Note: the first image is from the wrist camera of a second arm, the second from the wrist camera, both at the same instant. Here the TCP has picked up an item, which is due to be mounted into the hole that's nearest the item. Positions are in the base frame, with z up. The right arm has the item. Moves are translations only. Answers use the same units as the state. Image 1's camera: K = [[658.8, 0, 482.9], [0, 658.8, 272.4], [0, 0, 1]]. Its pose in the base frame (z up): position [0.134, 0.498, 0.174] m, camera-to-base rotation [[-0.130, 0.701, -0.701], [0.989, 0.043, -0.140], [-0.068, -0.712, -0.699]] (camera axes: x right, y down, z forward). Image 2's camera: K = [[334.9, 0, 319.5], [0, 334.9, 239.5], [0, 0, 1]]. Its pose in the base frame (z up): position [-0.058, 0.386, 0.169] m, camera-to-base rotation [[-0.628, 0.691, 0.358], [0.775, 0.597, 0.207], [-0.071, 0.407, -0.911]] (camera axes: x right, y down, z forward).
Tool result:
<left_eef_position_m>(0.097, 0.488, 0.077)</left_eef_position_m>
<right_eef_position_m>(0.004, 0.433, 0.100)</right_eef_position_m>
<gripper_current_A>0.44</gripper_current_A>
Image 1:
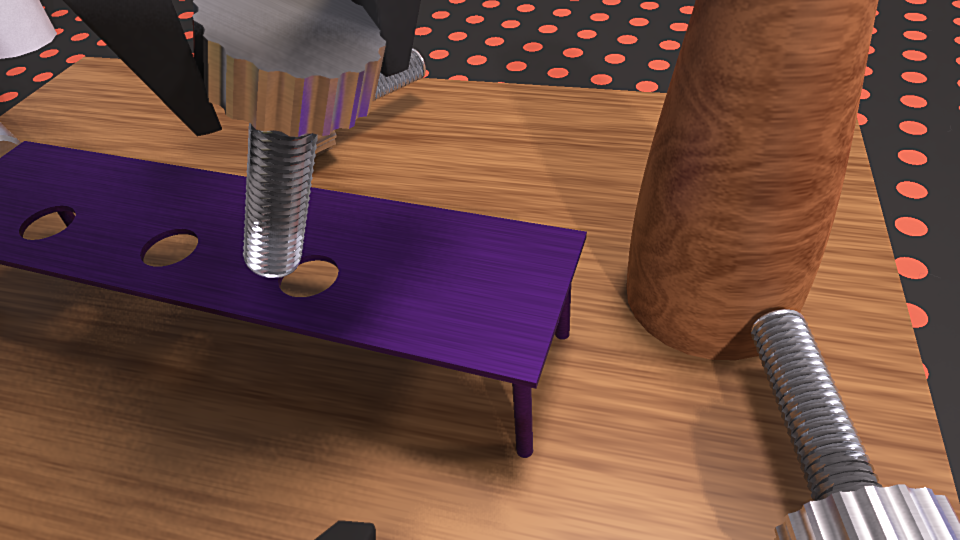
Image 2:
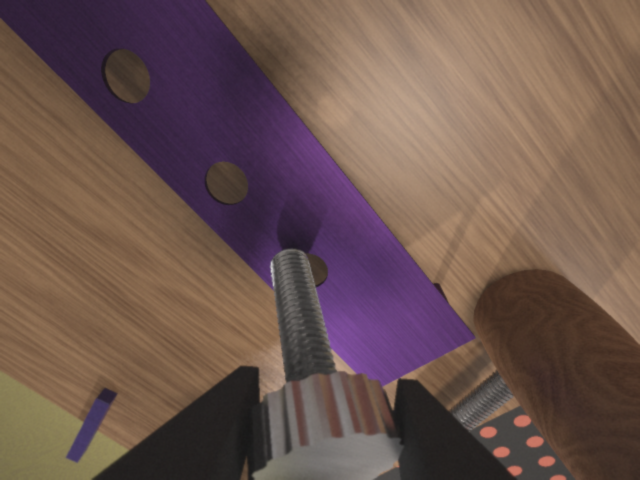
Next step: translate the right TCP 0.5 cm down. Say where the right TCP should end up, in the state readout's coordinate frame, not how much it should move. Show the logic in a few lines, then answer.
Now at (0.004, 0.433, 0.100)
Move by (0.000, 0.000, -0.005)
x: 0.004 + 0.000 = 0.004
y: 0.433 + 0.000 = 0.433
z: 0.100 - 0.005 = 0.095
So: (0.004, 0.433, 0.095)
